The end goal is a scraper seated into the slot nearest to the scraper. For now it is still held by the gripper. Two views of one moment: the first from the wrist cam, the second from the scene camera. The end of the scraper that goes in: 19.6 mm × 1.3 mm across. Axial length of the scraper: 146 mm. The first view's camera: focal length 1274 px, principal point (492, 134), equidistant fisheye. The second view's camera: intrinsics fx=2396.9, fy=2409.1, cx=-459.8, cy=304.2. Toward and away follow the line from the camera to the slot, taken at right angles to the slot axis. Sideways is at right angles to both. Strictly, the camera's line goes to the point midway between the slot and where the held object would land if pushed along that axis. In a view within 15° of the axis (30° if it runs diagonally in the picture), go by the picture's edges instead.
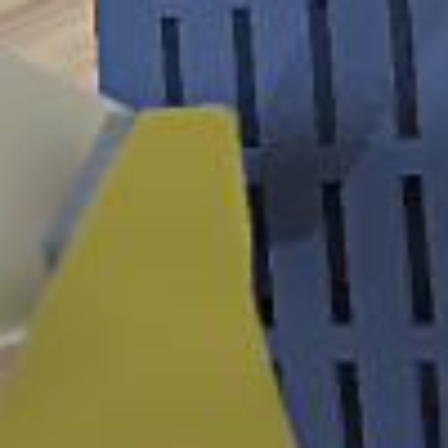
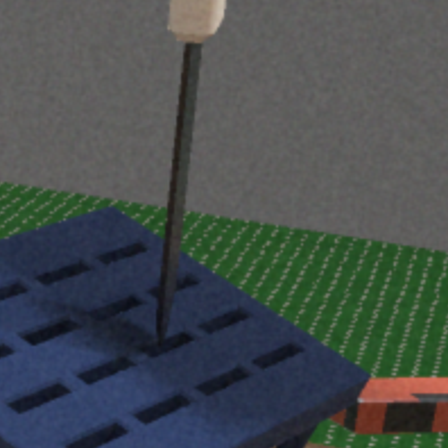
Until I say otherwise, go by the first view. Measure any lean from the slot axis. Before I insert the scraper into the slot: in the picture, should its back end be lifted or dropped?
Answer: Dropped

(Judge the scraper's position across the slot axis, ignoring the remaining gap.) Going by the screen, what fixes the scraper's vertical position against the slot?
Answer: Bring it lower

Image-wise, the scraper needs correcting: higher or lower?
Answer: Lower

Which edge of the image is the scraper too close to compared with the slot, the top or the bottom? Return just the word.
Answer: top

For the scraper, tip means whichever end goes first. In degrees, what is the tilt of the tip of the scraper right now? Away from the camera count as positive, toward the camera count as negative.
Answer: +20.9°

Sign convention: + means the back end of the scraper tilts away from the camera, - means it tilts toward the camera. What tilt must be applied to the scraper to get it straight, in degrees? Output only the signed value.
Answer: +20.9

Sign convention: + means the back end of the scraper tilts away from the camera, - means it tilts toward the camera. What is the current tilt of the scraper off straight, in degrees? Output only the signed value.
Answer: -20.9

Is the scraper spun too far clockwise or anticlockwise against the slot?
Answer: anticlockwise

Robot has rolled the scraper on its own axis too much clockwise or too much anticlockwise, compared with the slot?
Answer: anticlockwise

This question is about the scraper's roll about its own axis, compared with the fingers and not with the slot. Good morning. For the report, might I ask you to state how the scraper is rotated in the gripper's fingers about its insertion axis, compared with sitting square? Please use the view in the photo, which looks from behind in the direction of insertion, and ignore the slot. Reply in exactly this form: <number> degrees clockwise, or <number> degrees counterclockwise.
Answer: 18.8 degrees counterclockwise
